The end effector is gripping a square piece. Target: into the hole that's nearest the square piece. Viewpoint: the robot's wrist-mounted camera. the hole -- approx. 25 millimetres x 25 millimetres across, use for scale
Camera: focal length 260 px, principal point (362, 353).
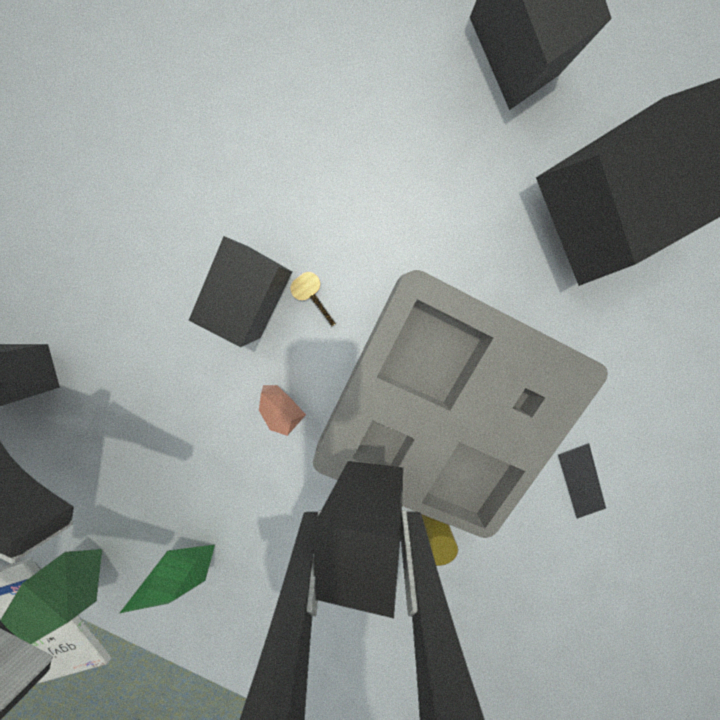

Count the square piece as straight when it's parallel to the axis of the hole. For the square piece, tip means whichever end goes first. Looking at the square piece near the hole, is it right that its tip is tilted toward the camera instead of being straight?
No

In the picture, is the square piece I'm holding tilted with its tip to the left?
No

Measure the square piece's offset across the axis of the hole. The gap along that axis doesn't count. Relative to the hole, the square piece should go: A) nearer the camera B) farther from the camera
A

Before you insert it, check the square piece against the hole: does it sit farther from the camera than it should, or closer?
Farther

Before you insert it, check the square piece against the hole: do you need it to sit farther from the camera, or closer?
Closer

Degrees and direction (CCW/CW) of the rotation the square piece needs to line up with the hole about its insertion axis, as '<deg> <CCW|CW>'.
25 CW

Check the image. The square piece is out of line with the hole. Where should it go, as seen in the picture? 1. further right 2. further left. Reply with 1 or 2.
1
